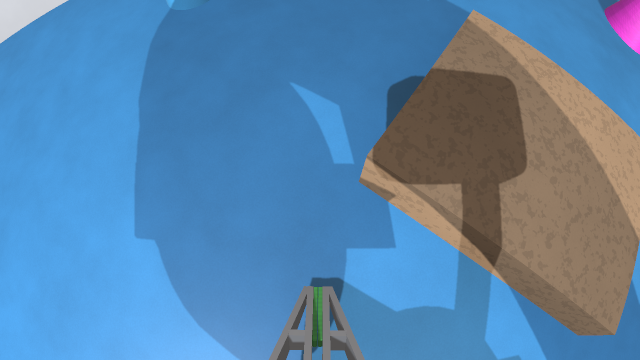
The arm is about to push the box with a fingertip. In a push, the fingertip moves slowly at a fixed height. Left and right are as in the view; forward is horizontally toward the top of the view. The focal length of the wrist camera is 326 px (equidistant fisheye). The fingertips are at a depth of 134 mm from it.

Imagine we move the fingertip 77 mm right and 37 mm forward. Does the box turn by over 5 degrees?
No.

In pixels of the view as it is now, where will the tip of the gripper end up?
(475, 205)

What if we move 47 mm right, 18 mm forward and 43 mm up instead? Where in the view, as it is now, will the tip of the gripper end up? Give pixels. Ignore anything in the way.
(460, 224)
